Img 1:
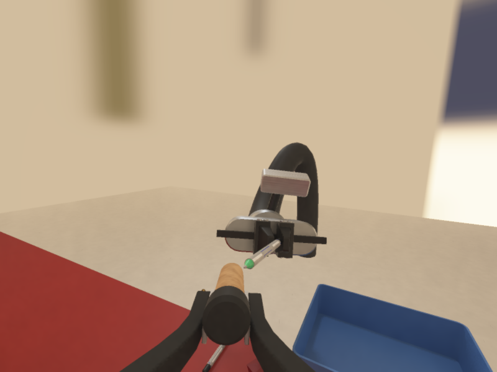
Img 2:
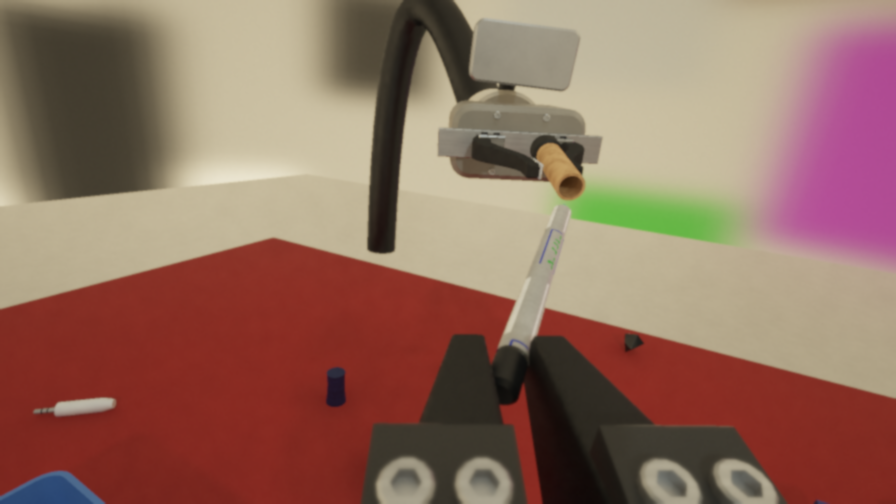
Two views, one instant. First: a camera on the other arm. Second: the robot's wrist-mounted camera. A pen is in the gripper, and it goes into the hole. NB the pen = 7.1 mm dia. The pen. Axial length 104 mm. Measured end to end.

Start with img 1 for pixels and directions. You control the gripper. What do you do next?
Swing the pen's tail end 22° left, pivoting on its leading end. Move the pen 0.0072 m left. Then slide it straight in.
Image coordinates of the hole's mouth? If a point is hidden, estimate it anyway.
(231, 274)
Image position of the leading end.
(244, 267)
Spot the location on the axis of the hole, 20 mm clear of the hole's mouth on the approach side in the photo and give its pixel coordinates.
(232, 265)
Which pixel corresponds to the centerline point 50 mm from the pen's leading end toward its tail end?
(265, 251)
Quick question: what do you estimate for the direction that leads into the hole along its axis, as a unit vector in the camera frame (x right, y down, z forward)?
[0.04, -0.10, -0.99]
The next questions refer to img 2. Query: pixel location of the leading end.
(564, 204)
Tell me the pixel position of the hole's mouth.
(570, 187)
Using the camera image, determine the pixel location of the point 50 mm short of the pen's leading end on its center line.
(544, 261)
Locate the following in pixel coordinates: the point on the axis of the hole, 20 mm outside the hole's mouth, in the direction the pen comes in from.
(584, 207)
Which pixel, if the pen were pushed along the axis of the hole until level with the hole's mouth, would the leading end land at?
(554, 187)
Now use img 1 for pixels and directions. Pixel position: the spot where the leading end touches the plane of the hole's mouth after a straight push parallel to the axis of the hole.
(244, 275)
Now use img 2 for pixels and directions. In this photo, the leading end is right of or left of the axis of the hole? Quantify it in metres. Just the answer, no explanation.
left, 0.0072 m
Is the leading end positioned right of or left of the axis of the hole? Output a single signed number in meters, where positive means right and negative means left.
-0.0072
